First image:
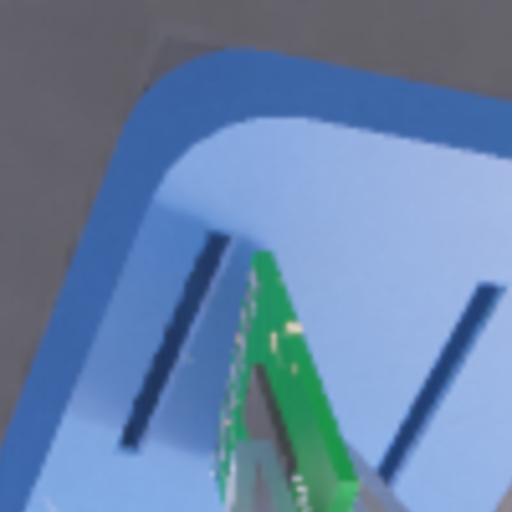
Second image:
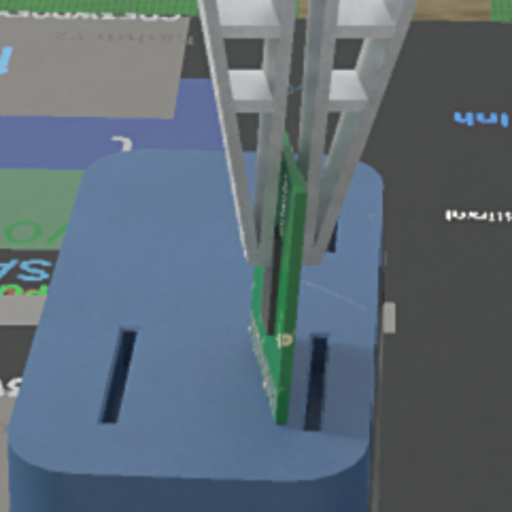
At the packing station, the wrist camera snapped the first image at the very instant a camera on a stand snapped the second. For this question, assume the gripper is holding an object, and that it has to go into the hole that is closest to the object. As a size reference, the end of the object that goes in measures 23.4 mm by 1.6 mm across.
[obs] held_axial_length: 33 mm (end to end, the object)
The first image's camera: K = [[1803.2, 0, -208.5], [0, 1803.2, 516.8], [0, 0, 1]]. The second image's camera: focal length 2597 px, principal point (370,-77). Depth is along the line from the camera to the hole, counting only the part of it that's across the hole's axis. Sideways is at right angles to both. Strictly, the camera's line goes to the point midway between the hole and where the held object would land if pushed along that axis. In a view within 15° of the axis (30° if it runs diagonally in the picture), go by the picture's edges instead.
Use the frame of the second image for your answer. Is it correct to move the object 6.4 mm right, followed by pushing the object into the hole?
No. Swing the object's rear end 4° left, pivoting on its leading end. Turn it 13° clockwise, as seen from its rear end. Then make that move, and slide it straight in.
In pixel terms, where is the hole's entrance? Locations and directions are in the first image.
(173,348)
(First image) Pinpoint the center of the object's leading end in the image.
(240,360)
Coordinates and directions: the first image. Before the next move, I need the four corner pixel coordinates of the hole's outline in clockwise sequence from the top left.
(211,234), (233,238), (138,452), (118,449)
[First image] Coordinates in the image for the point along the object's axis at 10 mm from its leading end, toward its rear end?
(260,425)
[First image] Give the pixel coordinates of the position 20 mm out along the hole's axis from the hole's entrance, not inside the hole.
(224,486)
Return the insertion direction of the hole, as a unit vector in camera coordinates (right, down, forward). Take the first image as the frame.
[-0.05, -0.64, 0.77]
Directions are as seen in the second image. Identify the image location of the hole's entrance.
(316,380)
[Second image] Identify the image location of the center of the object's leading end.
(267,376)
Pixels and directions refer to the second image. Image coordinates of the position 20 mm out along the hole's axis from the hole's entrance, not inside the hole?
(318,244)
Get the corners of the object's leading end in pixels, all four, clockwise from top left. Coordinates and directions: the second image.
(248,331), (260,330), (287,425), (275,425)
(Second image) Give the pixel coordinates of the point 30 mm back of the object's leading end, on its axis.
(284,172)
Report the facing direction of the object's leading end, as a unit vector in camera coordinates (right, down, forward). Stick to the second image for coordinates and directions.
[-0.09, 0.93, 0.36]
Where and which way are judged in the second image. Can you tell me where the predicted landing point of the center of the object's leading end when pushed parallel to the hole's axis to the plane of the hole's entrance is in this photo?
(267,379)
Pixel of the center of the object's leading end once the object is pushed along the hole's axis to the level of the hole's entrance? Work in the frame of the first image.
(239,358)
